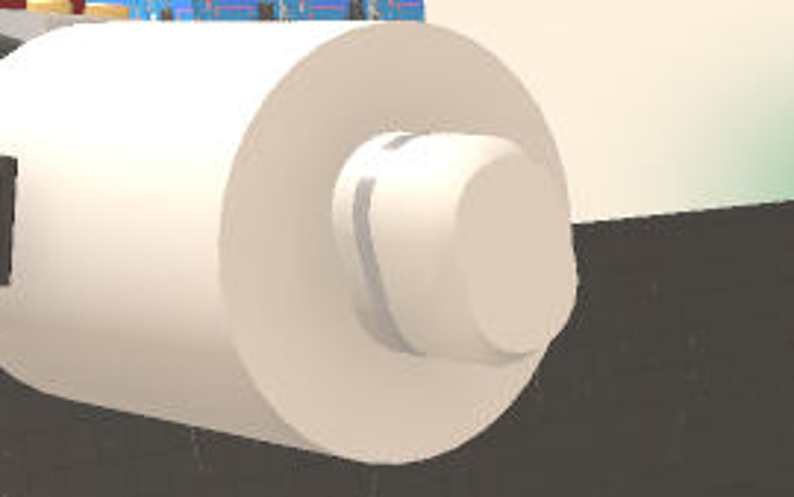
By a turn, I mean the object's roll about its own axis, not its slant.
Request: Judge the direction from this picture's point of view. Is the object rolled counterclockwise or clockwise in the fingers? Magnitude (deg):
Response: counterclockwise, 20.4 deg

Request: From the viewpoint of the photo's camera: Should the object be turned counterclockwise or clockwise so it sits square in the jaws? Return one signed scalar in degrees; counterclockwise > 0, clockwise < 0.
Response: -20.4

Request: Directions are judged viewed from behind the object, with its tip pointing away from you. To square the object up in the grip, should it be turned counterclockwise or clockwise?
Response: counterclockwise
